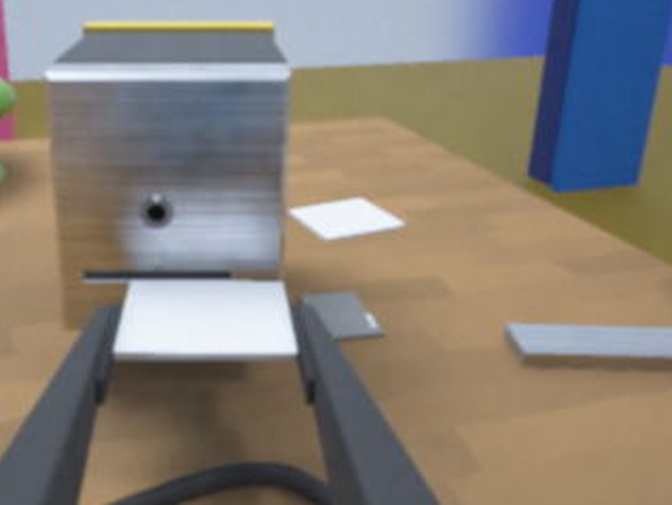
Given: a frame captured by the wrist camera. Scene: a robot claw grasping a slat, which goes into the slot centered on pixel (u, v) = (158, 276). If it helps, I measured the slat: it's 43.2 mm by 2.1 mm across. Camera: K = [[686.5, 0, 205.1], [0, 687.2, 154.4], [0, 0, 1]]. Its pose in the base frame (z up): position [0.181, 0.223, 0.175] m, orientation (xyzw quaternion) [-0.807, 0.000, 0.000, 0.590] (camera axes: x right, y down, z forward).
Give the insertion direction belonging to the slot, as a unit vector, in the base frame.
[0.00, 1.00, 0.00]
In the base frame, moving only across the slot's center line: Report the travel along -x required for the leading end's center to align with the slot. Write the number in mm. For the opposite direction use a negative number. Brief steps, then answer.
Move right ≈ -14.2 mm, along [1.00, 0.00, -0.07]
Move to the far side ≈ 0.9 mm, along [-0.07, 0.00, -1.00]
x: -14.2 × 1.0 + 0.9 × -0.07 = -14.3 mm
Answer: 14.3
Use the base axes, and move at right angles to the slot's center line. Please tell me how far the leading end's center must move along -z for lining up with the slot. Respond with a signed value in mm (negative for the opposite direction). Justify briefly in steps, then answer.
Move right ≈ -14.2 mm, along [1.00, 0.00, -0.07]
Move to the far side ≈ 0.9 mm, along [-0.07, 0.00, -1.00]
z: -14.2 × -0.07 + 0.9 × -1.0 = 0.1 mm
Answer: -0.1
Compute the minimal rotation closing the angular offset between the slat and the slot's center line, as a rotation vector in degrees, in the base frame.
[1, 0, 1]
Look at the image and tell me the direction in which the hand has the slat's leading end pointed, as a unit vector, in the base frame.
[0.01, 1.00, -0.02]
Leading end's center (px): (206, 284)
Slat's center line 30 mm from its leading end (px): (205, 341)
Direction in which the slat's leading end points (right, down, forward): [0.01, -0.28, 0.96]
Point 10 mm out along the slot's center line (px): (155, 293)
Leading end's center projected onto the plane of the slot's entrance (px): (206, 276)
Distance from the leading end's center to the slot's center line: 14.3 mm
